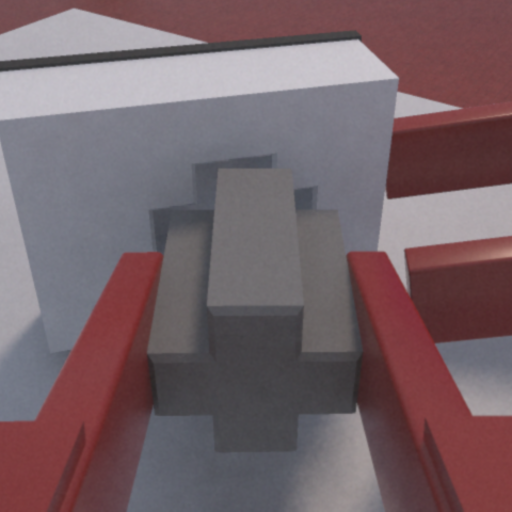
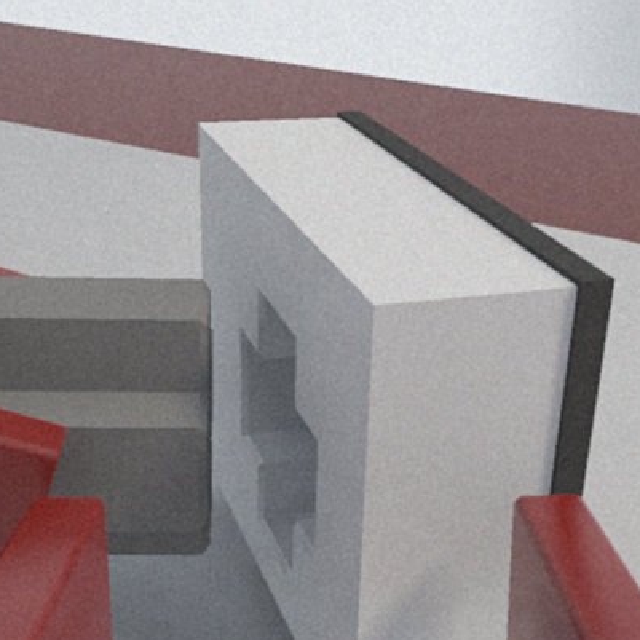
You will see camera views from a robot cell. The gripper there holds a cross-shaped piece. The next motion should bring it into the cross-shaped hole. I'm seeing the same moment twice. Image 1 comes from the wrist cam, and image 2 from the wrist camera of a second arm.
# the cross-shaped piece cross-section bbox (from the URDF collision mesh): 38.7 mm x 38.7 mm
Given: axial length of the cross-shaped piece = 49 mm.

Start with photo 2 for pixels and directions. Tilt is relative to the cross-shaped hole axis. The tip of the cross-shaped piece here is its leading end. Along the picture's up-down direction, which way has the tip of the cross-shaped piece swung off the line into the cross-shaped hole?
Downward

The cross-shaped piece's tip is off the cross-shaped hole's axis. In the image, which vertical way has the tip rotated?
Down

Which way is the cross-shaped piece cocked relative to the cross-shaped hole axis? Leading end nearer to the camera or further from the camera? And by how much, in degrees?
nearer, 13°

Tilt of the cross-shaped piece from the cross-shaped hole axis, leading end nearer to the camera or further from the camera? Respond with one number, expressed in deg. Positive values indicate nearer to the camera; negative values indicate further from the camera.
13

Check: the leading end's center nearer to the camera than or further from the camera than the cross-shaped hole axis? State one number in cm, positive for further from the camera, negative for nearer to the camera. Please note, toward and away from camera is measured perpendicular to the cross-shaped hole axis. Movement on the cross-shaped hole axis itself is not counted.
-0.5

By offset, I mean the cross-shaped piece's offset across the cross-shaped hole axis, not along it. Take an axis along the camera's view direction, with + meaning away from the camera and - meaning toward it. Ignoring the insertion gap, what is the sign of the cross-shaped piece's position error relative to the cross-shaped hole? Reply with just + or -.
-
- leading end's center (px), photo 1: [255, 235]
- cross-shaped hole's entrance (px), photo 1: [236, 231]
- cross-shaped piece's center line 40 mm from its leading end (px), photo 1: [255, 354]
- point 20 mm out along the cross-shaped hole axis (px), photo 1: [256, 279]
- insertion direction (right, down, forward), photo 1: [-0.28, -0.56, 0.78]
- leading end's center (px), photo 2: [210, 418]
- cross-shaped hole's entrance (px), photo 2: [274, 438]
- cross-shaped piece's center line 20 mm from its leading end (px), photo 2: [76, 417]
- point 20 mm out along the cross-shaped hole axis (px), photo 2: [149, 454]
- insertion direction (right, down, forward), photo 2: [0.95, -0.12, 0.30]
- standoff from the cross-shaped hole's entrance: 1.1 cm
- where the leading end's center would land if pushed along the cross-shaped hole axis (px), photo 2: [279, 410]
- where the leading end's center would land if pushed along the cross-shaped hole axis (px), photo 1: [244, 211]

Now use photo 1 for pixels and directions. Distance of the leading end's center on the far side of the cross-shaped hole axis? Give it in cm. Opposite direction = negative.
-0.5

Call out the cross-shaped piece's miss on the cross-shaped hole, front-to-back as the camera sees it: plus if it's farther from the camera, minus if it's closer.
-5 mm
